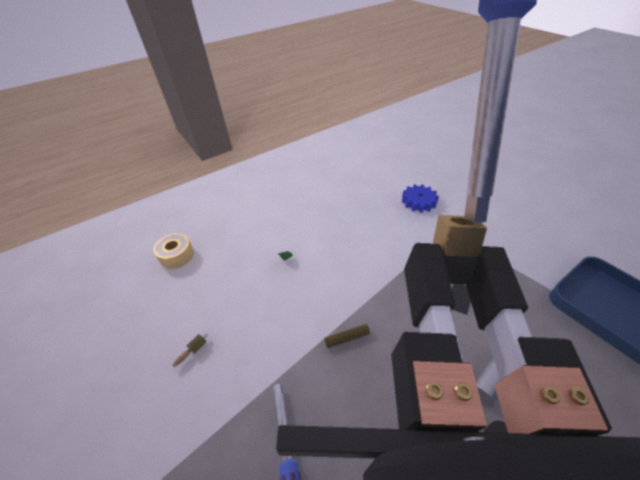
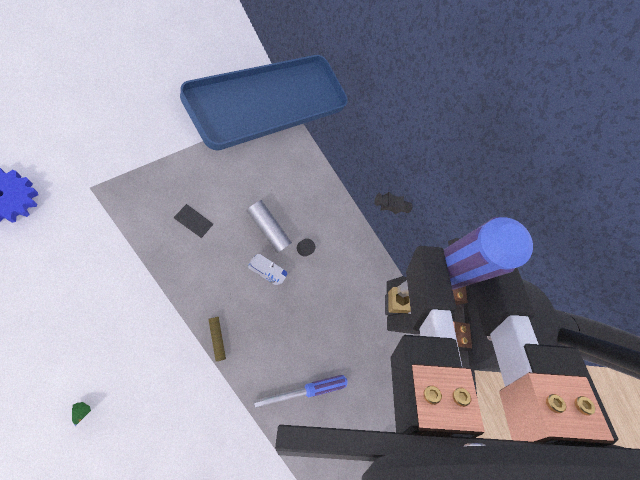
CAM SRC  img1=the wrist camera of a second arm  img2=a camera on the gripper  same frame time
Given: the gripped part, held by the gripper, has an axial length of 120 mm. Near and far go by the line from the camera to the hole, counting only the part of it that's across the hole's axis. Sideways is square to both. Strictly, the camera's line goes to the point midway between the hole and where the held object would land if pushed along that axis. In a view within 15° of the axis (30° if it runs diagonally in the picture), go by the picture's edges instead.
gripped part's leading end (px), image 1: (475, 219)
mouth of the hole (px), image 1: (461, 221)
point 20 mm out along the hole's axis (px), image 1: (474, 167)
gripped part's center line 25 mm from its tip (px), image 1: (485, 151)
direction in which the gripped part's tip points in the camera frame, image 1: [0.05, 0.91, 0.41]
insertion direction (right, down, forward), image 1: [-0.06, 0.91, 0.41]
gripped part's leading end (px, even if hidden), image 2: (403, 290)
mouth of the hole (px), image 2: (402, 298)
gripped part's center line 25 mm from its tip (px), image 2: (414, 285)
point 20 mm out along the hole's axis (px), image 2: (411, 291)
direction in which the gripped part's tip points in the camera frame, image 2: [-0.04, 0.26, 0.97]
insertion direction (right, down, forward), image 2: [-0.04, 0.36, 0.93]
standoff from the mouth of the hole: 0.9 mm
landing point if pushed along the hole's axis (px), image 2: (402, 290)
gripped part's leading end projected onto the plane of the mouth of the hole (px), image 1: (475, 222)
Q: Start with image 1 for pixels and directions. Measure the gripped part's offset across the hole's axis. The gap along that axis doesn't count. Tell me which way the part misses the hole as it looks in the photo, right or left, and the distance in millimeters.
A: Right, 4.5 millimeters
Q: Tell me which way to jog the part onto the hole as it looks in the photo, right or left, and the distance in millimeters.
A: Left, 4.5 millimeters
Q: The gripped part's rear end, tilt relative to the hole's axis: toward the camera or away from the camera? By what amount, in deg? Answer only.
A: 3 deg toward
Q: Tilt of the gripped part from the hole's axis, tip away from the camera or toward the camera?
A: away
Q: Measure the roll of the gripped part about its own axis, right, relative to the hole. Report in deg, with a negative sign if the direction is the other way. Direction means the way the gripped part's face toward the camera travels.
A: -1
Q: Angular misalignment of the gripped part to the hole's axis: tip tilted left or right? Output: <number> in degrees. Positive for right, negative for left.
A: 5
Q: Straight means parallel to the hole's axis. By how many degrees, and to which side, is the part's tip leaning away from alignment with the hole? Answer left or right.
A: 5 degrees, right
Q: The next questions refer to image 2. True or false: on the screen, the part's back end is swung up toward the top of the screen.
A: False
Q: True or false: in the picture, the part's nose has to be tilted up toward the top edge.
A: False
